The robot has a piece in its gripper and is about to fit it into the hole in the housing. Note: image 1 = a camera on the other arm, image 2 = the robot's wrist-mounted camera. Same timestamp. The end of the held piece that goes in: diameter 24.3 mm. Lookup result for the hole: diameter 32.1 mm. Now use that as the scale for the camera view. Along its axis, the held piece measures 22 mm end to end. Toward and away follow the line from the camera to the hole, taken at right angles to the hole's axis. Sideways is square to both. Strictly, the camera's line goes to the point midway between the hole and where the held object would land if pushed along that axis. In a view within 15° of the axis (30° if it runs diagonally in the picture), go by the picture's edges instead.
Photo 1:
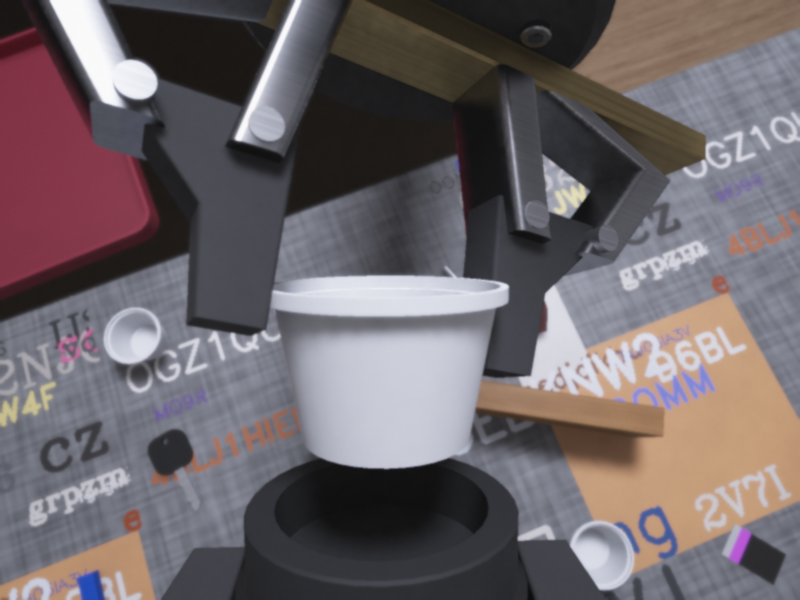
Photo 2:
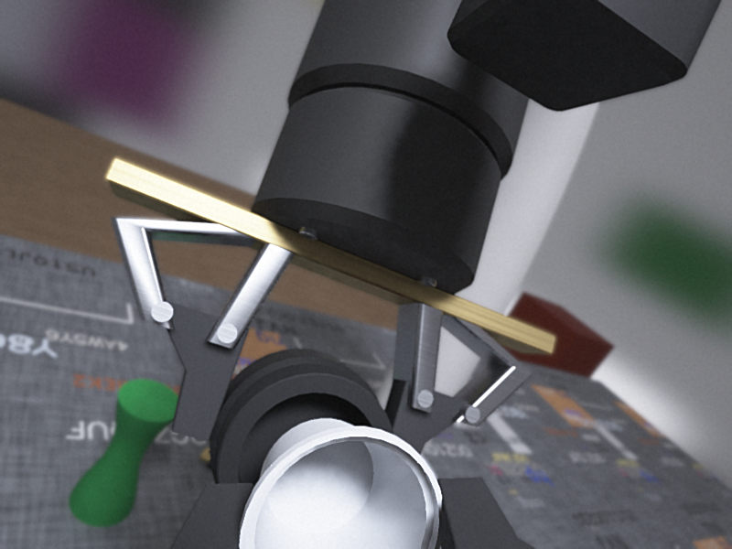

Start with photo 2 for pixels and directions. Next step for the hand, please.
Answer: It's lined up and straight, so guide it straight in.
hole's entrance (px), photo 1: (382, 500)
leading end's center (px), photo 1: (386, 434)
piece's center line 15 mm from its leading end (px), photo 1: (385, 333)
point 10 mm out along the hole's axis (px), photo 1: (381, 436)
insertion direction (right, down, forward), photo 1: [0.00, 0.99, 0.12]
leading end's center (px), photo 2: (320, 477)
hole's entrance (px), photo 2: (311, 463)
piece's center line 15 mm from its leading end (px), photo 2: (337, 513)
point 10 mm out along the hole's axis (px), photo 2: (320, 482)
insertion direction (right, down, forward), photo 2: [-0.29, -0.05, 0.96]
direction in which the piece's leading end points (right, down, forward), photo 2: [-0.29, -0.05, 0.96]
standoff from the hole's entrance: 10.9 mm
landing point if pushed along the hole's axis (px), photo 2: (310, 456)
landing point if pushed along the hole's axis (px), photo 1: (386, 504)
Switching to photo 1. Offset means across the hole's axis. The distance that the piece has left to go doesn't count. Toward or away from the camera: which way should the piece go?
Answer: Away from the camera
